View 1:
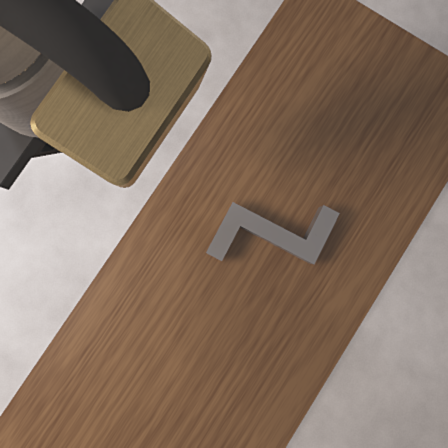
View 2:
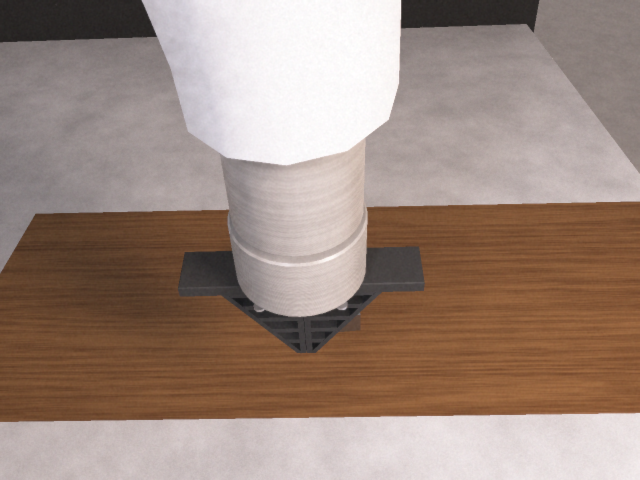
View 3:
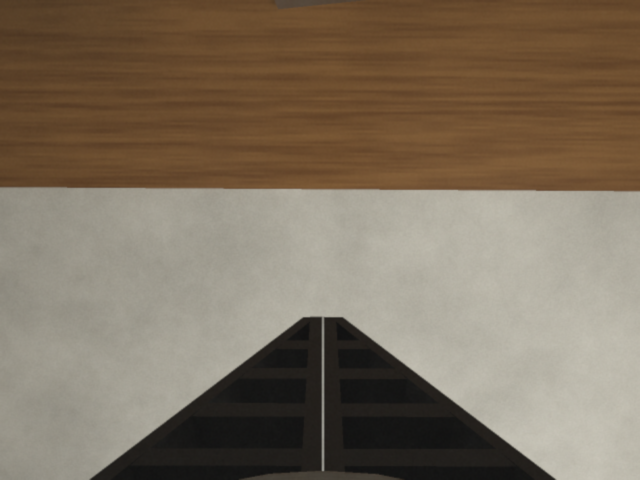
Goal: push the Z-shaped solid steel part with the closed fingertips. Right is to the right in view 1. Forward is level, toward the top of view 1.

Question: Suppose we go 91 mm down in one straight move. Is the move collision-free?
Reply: No.
